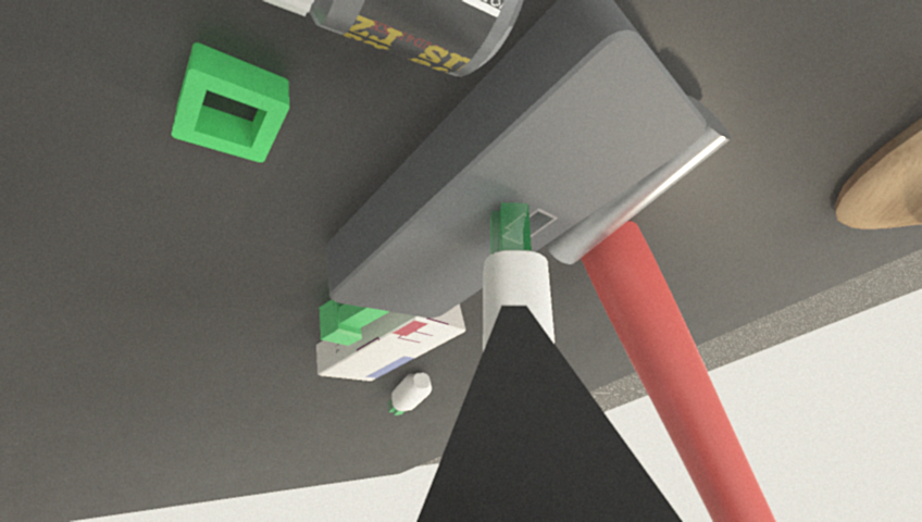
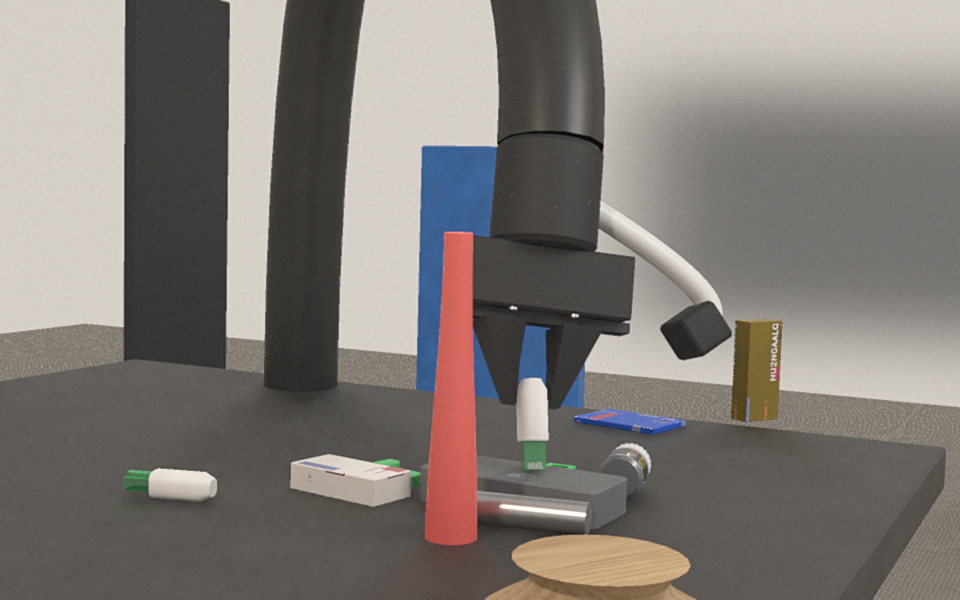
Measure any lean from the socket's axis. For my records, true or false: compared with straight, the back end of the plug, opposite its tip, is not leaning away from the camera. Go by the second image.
False

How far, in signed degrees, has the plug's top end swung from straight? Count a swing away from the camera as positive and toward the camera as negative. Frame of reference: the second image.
+14.0°

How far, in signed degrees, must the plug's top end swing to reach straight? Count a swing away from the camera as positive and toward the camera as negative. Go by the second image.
-14.0°

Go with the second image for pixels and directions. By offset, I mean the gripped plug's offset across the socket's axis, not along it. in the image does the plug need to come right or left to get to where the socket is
left

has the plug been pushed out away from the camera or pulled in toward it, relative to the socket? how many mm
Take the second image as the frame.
pushed out away from the camera, 8.2 mm

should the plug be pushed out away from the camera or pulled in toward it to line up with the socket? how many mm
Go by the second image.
pulled in toward the camera, 8.2 mm

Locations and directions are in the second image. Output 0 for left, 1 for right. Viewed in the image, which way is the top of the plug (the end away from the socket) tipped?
0

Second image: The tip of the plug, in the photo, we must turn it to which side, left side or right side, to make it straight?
left

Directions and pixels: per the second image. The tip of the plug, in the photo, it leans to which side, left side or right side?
right
